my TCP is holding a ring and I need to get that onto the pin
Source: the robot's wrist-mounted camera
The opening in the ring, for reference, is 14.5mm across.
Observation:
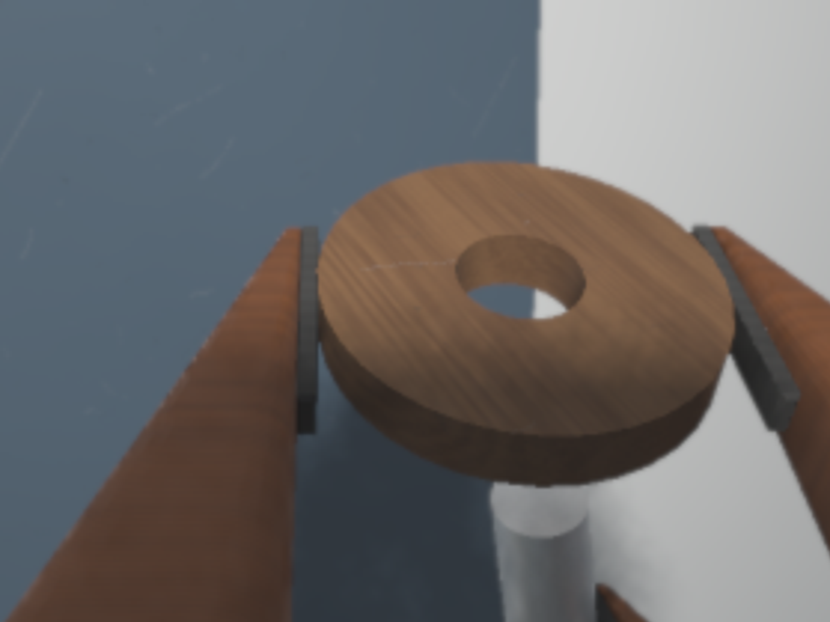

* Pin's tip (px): (539, 498)
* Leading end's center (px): (512, 324)
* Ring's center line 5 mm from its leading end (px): (517, 292)
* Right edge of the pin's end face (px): (588, 496)
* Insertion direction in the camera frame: [0.16, 0.88, 0.44]
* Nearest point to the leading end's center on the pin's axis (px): (523, 323)
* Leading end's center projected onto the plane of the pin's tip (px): (529, 499)
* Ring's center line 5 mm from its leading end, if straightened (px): (509, 289)

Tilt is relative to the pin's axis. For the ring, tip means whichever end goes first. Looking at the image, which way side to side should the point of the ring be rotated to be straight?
Right

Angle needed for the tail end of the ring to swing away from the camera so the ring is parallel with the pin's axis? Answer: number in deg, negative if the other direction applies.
6.1
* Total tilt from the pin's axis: 11.8 degrees
